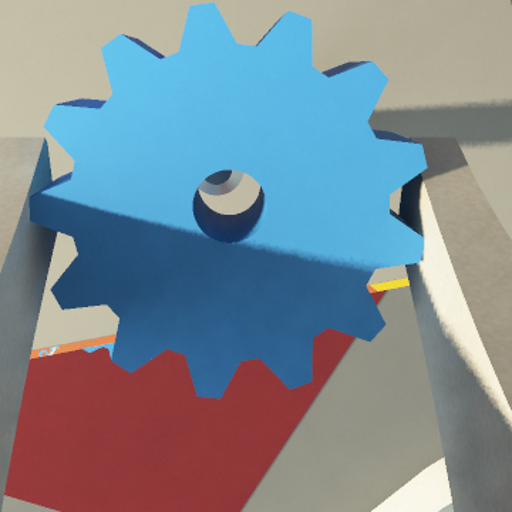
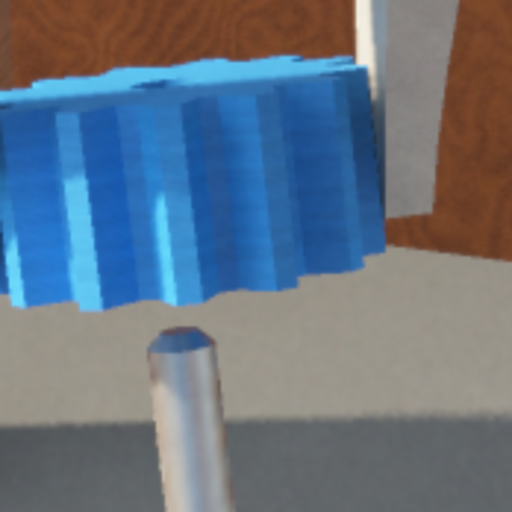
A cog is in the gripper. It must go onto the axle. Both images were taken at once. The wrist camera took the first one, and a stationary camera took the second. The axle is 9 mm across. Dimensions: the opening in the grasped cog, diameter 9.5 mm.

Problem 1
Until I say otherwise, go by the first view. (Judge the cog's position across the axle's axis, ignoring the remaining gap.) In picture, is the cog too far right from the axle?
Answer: Yes
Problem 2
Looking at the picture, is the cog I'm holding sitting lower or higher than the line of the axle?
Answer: lower
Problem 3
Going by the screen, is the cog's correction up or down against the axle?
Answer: The correction is up on the screen.
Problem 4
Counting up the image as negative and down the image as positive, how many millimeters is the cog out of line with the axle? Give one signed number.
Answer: +1.4 mm
